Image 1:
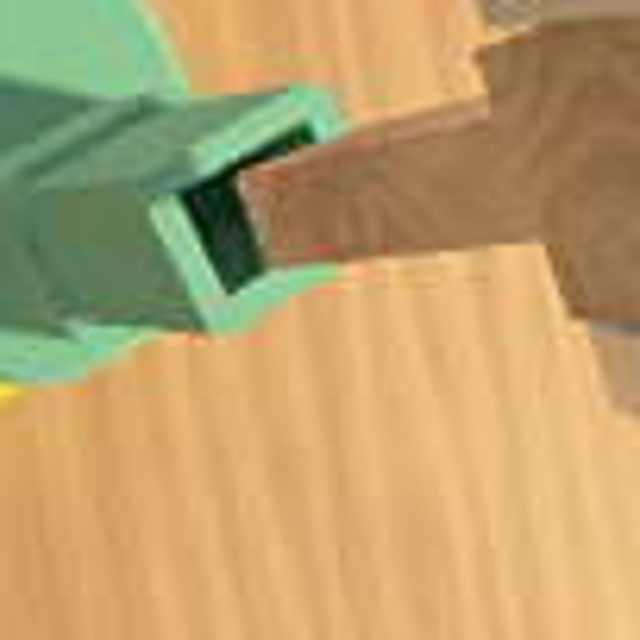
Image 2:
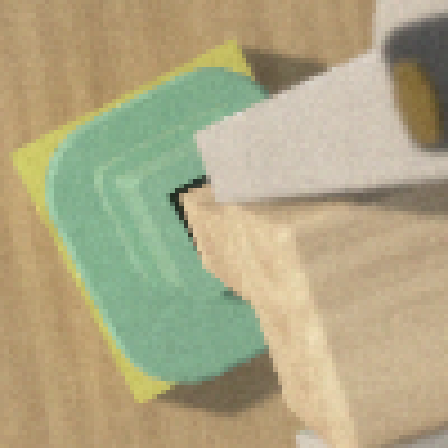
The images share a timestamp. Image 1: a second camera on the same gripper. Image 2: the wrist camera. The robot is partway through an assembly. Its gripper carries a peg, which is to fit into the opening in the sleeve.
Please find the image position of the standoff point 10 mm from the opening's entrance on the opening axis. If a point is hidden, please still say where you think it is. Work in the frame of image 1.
(310, 204)
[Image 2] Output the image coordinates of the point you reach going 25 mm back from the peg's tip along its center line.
(283, 231)
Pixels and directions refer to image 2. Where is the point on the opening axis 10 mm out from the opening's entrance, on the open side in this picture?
(253, 207)
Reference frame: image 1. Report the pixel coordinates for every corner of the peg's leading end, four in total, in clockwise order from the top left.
(240, 181), (354, 136), (382, 214), (269, 261)
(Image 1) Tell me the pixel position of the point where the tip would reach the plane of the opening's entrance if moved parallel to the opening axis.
(276, 200)
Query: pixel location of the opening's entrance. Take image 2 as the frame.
(241, 205)
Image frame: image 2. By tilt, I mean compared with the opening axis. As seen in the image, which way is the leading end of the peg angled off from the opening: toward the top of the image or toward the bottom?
top
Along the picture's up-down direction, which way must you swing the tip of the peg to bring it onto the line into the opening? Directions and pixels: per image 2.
Downward
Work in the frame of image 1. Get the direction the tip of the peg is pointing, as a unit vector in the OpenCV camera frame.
[-0.38, 0.11, 0.92]
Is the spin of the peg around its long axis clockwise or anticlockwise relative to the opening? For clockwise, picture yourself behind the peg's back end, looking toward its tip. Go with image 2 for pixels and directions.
clockwise
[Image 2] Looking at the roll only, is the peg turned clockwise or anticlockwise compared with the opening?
clockwise
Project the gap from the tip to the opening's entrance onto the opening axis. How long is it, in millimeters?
8.5 mm
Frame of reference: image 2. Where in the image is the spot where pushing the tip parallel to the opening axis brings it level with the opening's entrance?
(233, 209)
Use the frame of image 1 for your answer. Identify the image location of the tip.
(312, 198)
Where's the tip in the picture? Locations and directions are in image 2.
(243, 212)
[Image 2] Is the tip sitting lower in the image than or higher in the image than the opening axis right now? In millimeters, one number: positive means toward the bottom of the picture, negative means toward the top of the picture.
0.6
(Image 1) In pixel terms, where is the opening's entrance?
(267, 206)
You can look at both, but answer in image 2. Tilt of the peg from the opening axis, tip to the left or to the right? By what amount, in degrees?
1° left
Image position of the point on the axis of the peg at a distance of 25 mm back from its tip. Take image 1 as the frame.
(430, 176)
